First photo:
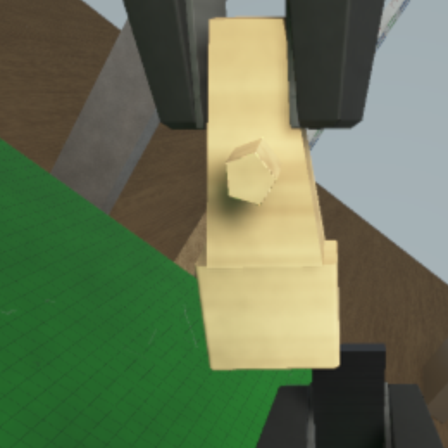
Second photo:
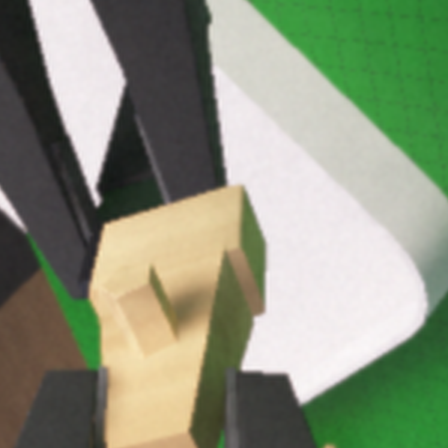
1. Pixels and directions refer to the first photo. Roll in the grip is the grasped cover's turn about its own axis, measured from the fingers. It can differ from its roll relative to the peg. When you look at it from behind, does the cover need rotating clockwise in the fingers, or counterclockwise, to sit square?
clockwise
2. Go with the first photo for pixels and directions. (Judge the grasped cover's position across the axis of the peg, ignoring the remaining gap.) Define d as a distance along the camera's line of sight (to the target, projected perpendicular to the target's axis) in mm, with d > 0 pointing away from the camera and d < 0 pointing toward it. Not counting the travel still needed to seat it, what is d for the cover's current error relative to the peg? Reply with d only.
-2.9
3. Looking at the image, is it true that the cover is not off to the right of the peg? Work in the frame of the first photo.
Yes
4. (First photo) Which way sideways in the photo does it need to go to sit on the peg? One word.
right
